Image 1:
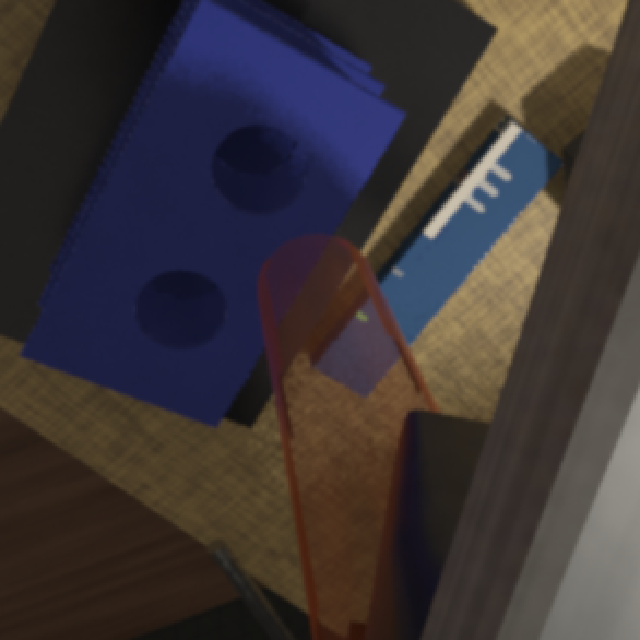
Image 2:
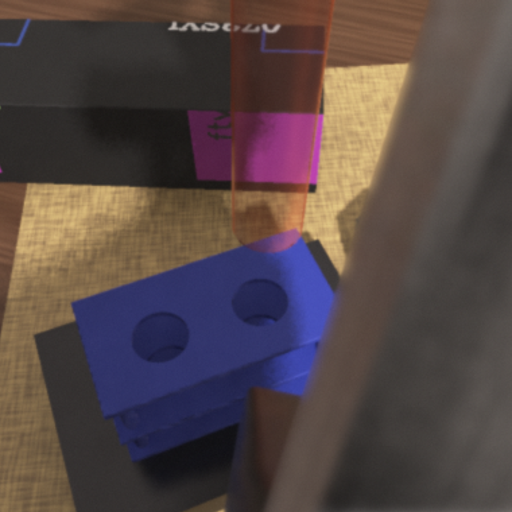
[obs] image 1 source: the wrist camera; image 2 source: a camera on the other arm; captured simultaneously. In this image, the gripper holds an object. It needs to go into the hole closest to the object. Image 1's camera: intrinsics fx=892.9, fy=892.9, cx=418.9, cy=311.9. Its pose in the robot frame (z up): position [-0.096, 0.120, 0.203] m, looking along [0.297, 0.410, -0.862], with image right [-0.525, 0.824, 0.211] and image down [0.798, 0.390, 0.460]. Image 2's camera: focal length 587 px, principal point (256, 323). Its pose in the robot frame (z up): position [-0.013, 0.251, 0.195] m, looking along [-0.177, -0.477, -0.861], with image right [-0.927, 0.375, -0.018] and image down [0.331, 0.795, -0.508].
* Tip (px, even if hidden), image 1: (315, 286)
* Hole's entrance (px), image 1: (259, 171)
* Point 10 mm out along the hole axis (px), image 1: (262, 188)
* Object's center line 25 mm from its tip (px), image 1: (338, 359)
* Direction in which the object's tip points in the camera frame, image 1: [-0.22, -0.40, 0.89]
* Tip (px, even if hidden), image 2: (267, 228)
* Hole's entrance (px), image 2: (260, 301)
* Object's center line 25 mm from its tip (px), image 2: (272, 150)
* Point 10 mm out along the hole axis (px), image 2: (259, 284)
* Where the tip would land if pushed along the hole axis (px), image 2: (267, 318)
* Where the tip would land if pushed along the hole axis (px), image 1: (290, 188)
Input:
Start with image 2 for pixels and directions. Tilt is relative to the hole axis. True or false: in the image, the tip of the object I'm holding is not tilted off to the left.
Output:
False
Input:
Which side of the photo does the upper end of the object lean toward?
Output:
The right.
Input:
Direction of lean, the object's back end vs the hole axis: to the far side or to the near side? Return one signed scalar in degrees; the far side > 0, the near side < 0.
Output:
2
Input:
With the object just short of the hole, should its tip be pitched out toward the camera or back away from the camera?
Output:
Back away from the camera
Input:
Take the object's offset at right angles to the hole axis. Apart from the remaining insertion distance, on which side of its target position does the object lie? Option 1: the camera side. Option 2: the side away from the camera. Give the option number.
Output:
1
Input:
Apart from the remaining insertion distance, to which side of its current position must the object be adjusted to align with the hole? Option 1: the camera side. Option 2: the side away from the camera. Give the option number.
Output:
2
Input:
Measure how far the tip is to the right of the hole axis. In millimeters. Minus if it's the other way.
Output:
2.3
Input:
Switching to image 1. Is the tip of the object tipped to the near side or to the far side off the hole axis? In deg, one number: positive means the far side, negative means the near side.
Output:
3
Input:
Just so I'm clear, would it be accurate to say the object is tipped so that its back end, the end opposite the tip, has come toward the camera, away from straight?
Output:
Yes
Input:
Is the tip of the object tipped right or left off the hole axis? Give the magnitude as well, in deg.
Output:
1 degree left
